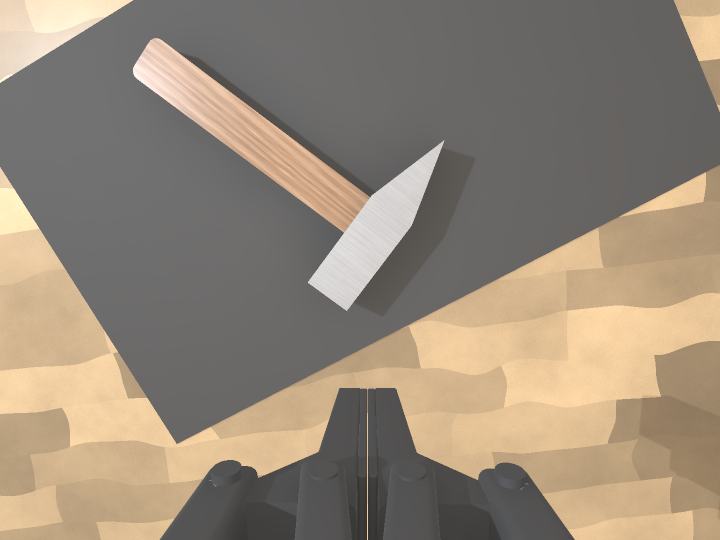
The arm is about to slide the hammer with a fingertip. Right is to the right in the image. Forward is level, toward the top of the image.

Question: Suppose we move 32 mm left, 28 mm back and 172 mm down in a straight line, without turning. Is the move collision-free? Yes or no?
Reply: Yes
